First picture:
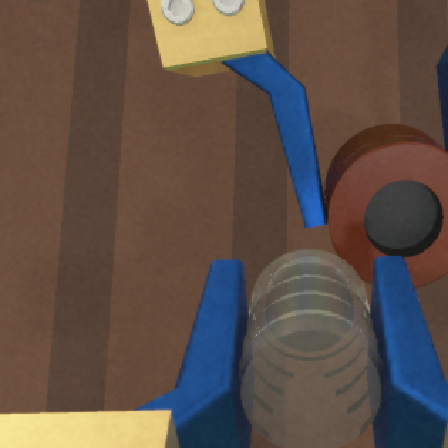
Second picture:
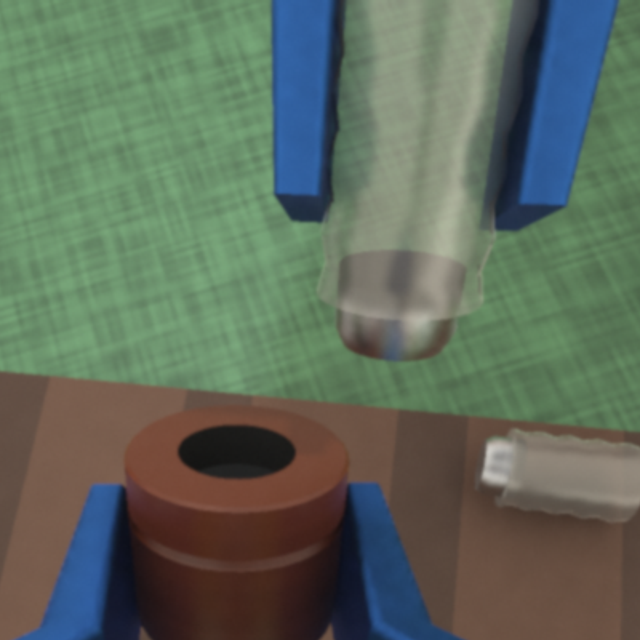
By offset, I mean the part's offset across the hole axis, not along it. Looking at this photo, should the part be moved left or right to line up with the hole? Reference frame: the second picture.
It should be moved left.
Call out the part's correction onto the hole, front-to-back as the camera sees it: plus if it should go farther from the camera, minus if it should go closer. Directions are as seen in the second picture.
-8.2 mm
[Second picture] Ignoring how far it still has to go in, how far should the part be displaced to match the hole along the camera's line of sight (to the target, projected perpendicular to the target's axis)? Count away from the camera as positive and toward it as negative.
-8.2 mm
